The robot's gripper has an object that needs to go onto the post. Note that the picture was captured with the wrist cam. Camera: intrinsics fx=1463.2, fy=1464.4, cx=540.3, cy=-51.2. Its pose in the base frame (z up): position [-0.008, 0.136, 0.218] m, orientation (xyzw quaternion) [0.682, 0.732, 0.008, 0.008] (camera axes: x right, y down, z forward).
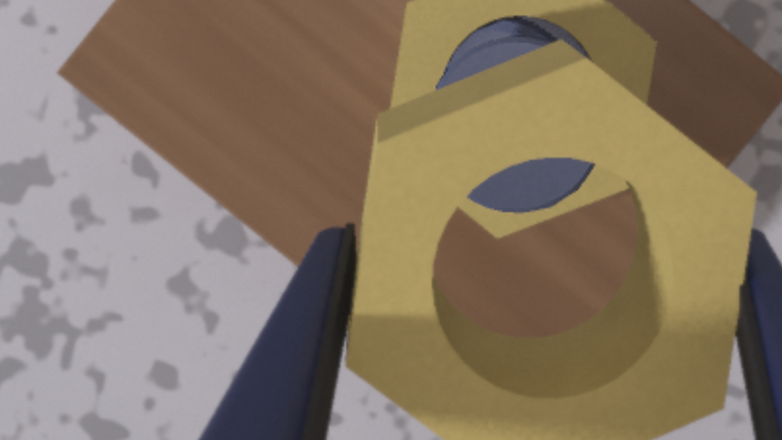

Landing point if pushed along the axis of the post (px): [533, 191]

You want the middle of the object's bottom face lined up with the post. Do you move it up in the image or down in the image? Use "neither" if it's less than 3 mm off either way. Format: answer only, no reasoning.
Up

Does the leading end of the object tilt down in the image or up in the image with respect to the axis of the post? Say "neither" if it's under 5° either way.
neither
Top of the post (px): [516, 125]

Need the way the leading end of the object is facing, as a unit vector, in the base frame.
[0.00, -0.11, -0.99]

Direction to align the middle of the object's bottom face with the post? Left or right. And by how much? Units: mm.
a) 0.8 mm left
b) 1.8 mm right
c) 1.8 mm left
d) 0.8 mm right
c

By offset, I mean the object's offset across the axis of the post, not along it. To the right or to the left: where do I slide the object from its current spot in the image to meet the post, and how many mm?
To the left, 1.8 mm

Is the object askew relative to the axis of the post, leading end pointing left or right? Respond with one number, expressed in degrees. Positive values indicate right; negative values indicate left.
-6

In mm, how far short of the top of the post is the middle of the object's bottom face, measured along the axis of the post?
Can't tell exactly when looking along the axis: roughly 8 to 25 mm. A side view would help.
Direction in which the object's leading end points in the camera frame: [-0.11, -0.03, 0.99]

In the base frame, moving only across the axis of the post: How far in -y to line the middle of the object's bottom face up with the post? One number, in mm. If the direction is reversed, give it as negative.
+2.3
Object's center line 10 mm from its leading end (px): [544, 257]

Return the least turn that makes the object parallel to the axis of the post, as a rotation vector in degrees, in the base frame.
[6, 0, 0]
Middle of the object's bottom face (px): [532, 232]

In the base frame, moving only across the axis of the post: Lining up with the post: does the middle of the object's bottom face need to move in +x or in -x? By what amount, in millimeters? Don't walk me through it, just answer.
7.0 mm -x
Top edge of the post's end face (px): [516, 42]
